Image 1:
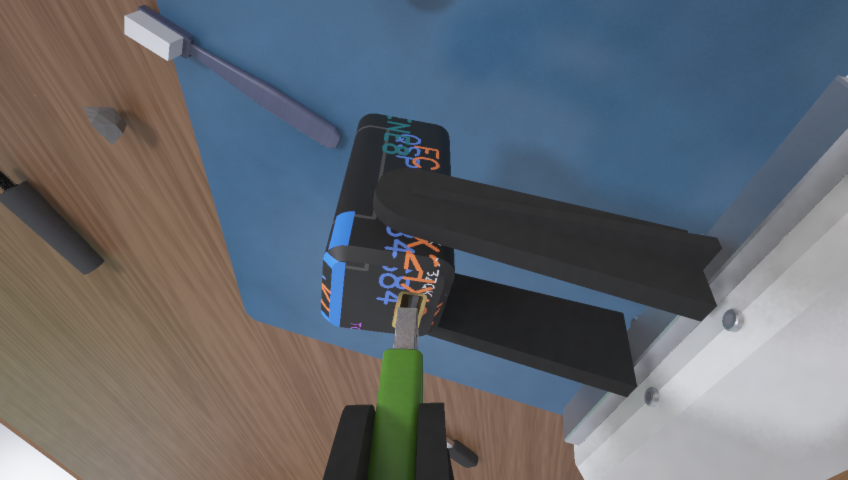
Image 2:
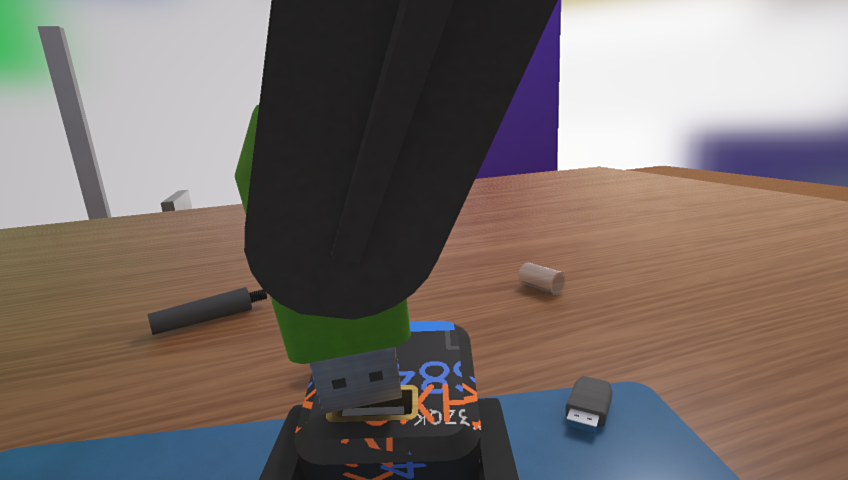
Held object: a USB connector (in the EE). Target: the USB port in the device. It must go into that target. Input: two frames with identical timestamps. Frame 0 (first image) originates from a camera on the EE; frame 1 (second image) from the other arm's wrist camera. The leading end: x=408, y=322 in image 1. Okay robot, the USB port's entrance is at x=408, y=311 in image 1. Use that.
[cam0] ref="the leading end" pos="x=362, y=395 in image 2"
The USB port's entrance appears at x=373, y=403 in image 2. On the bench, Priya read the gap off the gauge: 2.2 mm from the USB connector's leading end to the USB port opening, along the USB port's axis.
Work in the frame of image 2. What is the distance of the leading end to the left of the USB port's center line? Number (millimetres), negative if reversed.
1.5

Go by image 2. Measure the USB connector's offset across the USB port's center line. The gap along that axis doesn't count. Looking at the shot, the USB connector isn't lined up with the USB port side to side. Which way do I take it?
Right

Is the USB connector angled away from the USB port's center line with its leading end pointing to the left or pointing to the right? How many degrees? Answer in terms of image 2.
Right, 1°

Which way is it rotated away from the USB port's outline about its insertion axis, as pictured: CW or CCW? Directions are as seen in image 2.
CCW

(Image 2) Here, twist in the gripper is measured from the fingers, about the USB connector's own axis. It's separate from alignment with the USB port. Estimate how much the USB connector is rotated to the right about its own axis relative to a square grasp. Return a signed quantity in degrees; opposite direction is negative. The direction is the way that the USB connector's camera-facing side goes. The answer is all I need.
-1

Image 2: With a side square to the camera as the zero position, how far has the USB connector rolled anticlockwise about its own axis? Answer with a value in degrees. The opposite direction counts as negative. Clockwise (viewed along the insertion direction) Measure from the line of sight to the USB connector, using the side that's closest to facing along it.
-4

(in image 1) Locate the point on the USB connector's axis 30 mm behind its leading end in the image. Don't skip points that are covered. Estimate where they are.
x=396, y=454

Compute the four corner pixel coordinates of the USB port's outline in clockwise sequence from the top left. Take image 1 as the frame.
x=402, y=293, x=423, y=296, x=414, y=328, x=395, y=325

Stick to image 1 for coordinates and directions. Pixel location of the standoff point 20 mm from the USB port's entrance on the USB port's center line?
x=404, y=389

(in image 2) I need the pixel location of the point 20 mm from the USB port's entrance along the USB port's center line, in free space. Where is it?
x=357, y=303

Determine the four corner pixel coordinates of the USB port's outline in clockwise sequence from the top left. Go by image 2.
x=336, y=391, x=412, y=389, x=412, y=414, x=331, y=417

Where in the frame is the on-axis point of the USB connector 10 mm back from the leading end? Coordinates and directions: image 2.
x=352, y=346

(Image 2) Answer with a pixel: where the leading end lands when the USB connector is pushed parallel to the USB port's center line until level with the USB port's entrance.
x=363, y=404

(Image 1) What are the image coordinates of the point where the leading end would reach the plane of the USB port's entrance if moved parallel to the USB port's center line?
x=409, y=315
